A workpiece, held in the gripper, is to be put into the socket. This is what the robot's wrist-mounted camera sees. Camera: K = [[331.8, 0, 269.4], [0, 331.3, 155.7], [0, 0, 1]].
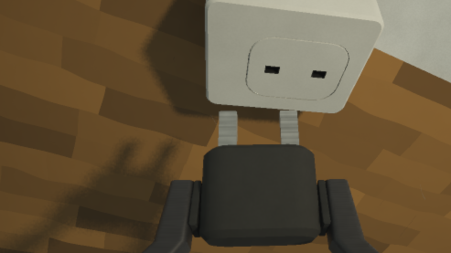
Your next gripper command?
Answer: Swing the workpiece's tail end 9.9 degrees toward the camera, pivoting on its leading end. Turn it 7.2 degrees clockwise, as seen from its tail end. Shift the workpiece 16 mm right and 14 mm away from the camera. Then slide it straight in.
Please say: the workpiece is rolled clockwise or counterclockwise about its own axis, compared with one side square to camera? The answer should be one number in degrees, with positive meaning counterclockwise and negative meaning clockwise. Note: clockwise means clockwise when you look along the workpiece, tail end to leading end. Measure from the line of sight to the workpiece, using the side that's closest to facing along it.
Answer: -0.3
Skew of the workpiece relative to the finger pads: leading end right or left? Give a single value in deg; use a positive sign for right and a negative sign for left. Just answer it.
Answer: -0.8
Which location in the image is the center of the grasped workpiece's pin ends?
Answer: [258, 112]
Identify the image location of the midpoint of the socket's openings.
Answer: [295, 72]
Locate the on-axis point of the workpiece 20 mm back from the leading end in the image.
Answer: [259, 162]
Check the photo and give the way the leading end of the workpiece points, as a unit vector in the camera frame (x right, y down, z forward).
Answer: [-0.03, -0.92, 0.38]
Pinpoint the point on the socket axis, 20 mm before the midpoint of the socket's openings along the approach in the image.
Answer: [298, 105]
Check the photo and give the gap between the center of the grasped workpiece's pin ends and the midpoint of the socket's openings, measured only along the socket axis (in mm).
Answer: 35
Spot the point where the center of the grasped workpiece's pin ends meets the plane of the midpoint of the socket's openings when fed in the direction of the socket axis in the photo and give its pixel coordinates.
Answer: [257, 49]
